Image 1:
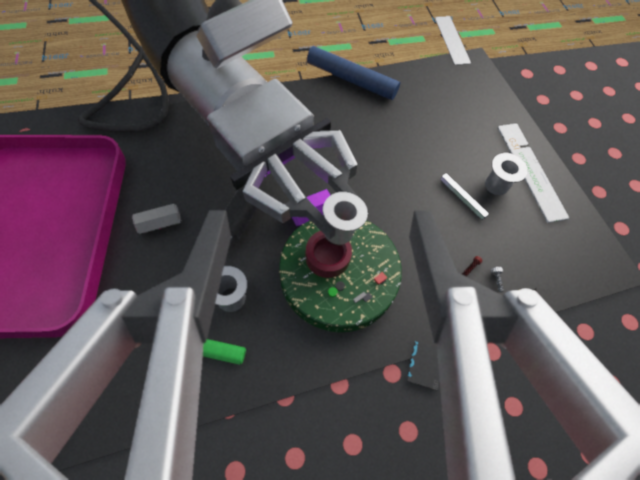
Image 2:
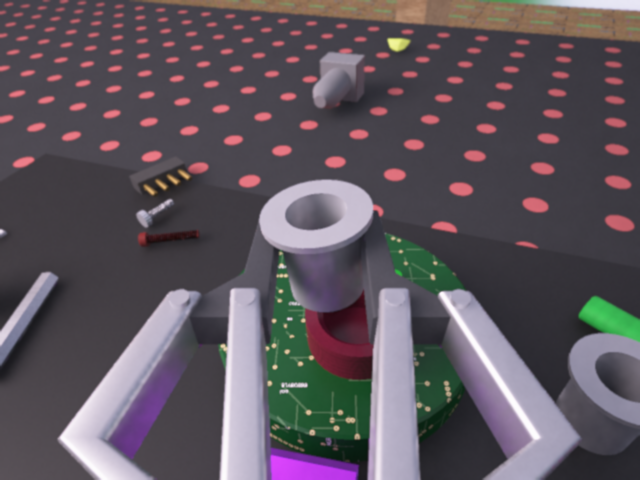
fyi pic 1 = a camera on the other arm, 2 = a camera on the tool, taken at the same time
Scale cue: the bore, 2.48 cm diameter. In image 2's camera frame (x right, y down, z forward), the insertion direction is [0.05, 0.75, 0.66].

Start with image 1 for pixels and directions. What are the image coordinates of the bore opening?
(329, 249)
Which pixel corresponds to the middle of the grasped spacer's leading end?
(338, 231)
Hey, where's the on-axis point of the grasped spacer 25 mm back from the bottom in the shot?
(344, 213)
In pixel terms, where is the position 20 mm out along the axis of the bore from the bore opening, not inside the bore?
(330, 238)
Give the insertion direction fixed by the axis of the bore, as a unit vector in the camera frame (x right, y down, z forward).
[-0.05, 0.46, 0.89]
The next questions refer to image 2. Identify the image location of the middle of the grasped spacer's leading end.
(328, 283)
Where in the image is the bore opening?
(357, 311)
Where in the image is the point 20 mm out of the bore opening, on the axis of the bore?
(358, 271)
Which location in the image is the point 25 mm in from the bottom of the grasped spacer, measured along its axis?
(317, 222)
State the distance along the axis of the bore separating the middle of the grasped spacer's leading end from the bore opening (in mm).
17.1 mm
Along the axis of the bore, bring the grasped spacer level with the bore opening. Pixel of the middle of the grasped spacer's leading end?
(329, 317)
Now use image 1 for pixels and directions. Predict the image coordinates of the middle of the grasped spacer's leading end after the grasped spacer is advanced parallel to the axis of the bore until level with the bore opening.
(336, 241)
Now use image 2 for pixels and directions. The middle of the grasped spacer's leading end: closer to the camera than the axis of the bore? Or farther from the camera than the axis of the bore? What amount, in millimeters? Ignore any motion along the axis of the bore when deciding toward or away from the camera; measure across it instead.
closer, 2.6 mm
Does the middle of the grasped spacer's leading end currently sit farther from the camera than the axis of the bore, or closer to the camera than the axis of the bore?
closer
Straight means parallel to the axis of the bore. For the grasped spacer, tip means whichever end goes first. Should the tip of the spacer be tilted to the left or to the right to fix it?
The tip should be tilted to the left.
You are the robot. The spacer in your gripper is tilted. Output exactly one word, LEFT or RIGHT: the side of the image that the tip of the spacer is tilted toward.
RIGHT
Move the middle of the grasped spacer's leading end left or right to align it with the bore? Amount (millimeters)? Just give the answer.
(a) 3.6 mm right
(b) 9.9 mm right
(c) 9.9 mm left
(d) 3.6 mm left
b
